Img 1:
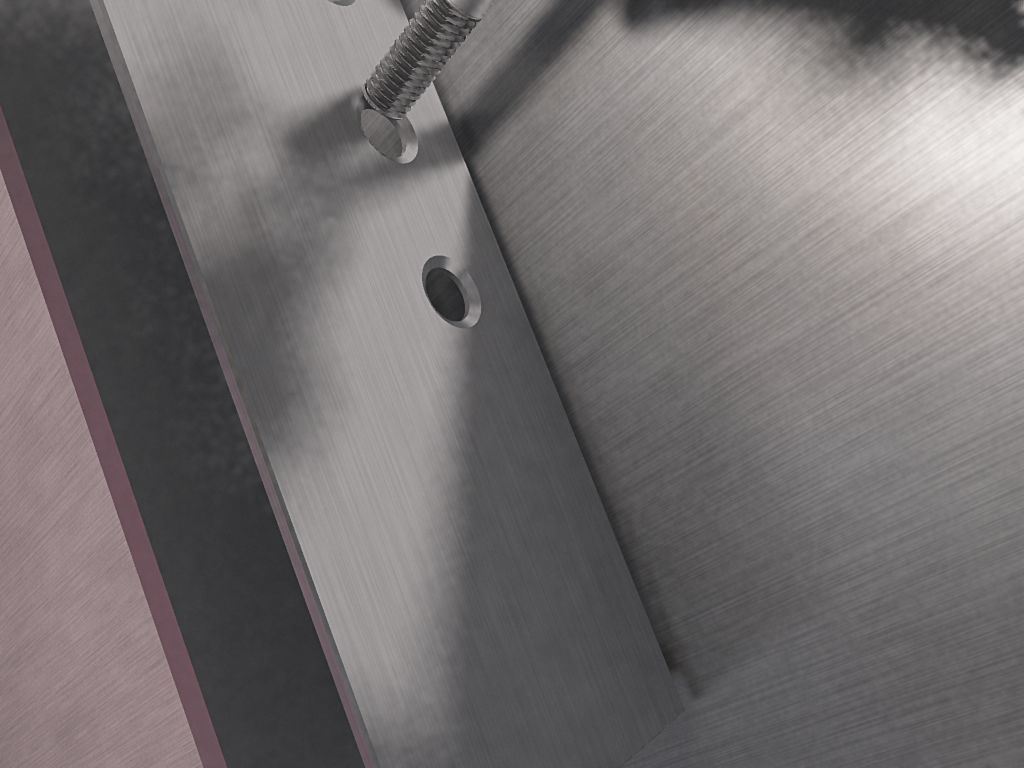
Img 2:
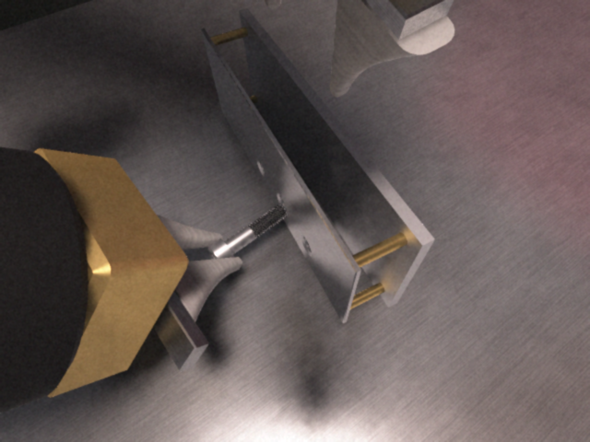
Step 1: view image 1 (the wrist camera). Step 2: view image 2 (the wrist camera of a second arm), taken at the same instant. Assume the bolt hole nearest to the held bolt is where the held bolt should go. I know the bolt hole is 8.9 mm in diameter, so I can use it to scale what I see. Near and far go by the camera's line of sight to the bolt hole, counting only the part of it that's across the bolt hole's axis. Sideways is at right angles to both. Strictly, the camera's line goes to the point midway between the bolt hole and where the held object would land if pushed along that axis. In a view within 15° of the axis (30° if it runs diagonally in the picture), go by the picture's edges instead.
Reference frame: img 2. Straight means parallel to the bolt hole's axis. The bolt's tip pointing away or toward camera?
away

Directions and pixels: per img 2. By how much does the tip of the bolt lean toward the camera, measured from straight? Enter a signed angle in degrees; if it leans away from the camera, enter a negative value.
-7°

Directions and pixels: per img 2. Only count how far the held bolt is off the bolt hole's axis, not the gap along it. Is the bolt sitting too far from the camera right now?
No

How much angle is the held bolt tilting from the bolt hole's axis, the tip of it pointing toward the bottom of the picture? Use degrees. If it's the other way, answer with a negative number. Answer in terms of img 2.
-11

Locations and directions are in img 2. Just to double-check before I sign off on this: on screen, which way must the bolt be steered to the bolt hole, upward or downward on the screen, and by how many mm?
Upward, 3.3 mm

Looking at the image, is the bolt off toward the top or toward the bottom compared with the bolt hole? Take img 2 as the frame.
It's off toward the bottom of the image.

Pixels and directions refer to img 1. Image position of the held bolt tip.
(383, 102)

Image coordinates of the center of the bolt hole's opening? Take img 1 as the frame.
(388, 128)

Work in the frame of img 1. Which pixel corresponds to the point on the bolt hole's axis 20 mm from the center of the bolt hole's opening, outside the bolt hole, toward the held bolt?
(478, 54)

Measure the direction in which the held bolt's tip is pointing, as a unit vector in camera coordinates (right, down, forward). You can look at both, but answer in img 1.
[-0.62, 0.56, 0.56]

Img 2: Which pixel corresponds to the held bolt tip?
(283, 209)

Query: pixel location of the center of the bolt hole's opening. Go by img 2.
(281, 203)

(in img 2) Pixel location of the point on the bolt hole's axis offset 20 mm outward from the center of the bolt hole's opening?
(246, 218)

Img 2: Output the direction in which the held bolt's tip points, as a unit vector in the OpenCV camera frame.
[0.77, -0.55, 0.31]

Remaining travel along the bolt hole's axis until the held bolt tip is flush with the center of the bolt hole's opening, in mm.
1.0 mm

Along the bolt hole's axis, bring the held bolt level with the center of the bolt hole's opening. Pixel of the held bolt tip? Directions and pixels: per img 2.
(285, 209)

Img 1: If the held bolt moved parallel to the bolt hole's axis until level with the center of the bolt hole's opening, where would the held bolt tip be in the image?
(379, 105)
